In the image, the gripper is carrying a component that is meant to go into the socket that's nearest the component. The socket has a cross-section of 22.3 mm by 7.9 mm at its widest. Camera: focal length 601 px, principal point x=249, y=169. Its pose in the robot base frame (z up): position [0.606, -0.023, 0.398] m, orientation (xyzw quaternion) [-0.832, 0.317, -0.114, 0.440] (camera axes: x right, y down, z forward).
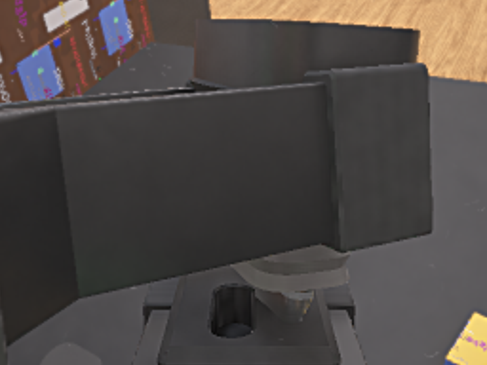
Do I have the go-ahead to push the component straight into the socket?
No. Tilt the component's rear end 3 deg left, pivoting on its tip. Twist it 24 deg clockwise, as seen from its rear end. Move the component 8.8 mm left. Then slide it straight in.
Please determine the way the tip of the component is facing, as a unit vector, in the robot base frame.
[-0.36, -0.22, -0.91]
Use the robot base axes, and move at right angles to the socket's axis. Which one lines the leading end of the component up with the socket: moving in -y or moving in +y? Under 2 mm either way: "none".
+y
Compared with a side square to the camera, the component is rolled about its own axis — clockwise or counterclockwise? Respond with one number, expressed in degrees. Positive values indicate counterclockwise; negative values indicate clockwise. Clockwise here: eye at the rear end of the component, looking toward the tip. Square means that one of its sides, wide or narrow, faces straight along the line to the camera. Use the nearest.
29
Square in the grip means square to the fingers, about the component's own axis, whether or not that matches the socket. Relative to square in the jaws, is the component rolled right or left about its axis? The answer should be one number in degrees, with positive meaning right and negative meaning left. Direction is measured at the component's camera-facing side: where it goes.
0
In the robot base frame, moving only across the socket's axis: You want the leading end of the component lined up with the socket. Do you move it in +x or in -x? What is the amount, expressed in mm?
-x, 6.9 mm
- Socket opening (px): x=232, y=308
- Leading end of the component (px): x=277, y=306
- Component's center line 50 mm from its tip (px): x=297, y=47
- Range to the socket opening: 12.1 cm
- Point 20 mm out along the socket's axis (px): x=232, y=210
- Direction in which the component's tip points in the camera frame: [-0.06, 0.97, 0.22]
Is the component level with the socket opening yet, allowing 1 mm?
Yes
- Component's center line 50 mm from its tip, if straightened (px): x=280, y=46
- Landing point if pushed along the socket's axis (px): x=277, y=307
